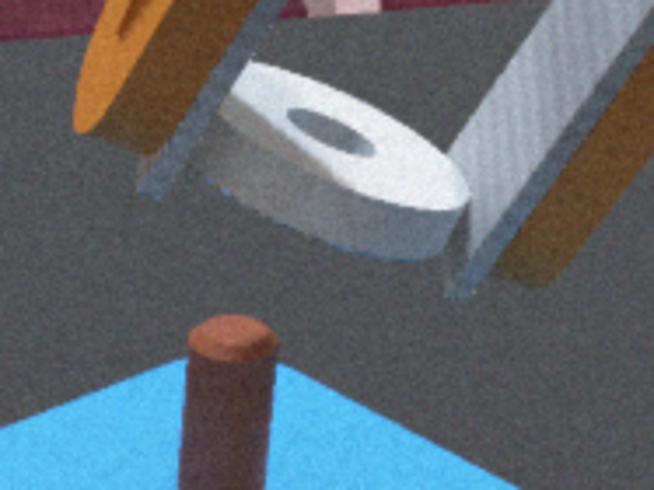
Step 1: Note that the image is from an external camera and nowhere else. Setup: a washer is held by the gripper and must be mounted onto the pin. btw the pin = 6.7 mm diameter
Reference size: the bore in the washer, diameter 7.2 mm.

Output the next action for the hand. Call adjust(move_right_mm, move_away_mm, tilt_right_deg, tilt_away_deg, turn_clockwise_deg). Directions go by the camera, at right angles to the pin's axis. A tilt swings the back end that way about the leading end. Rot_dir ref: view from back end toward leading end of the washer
adjust(-4.1, 2.8, -20, -6, 0)
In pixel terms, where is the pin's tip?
(234, 329)
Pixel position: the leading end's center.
(305, 185)
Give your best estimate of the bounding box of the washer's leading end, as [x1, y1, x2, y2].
[163, 110, 442, 262]
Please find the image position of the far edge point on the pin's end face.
(236, 315)
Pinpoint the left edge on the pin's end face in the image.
(201, 327)
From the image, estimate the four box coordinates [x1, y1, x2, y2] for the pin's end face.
[201, 314, 267, 345]
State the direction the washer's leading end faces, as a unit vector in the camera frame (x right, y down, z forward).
[-0.46, 0.87, 0.16]
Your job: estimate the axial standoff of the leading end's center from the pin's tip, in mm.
13.7 mm
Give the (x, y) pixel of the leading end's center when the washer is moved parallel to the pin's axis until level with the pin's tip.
(289, 351)
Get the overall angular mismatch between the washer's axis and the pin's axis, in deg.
21°
